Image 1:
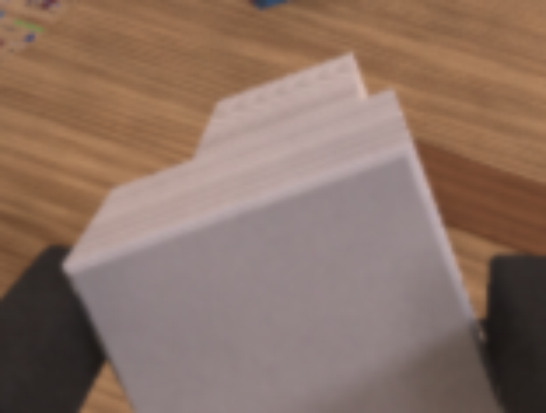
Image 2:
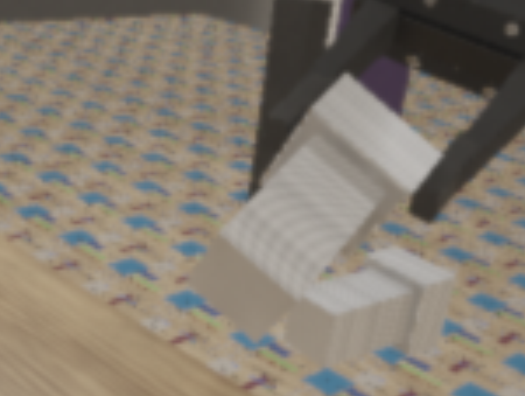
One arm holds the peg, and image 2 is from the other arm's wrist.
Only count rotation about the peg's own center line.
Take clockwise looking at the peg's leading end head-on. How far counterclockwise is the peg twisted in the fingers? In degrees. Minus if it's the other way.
-21

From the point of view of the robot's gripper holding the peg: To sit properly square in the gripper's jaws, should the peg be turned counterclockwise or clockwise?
clockwise

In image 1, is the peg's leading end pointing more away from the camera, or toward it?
away

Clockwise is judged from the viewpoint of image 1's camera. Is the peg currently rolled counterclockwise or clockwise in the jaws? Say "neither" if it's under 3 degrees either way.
counterclockwise
